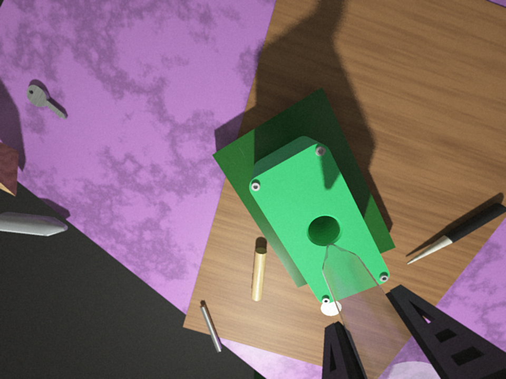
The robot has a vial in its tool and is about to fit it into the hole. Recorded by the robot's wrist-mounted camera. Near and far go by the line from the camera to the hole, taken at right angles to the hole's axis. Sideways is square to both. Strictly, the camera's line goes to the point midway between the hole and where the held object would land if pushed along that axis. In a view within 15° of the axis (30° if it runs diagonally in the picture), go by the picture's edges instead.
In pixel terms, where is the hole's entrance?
(324,230)
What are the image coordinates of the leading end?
(330,246)
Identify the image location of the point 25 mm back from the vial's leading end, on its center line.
(346,275)
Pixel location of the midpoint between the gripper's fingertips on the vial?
(366,313)
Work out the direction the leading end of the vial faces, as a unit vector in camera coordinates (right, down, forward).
[0.02, -0.34, 0.94]
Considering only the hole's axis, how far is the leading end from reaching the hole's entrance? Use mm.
25 mm
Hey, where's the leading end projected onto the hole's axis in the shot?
(334,250)
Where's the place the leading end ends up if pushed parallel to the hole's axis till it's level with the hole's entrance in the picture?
(321,227)
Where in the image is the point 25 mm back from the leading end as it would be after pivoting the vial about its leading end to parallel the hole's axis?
(344,275)
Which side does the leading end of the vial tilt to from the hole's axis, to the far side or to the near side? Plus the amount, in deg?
2 degrees to the near side
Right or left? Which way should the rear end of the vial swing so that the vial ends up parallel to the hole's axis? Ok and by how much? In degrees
2 degrees left
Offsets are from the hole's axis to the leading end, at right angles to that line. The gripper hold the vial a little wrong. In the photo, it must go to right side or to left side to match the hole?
Right side
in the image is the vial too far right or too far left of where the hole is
too far left
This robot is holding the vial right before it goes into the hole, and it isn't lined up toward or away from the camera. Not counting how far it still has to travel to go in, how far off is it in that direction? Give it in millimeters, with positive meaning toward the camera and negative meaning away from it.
+4 mm
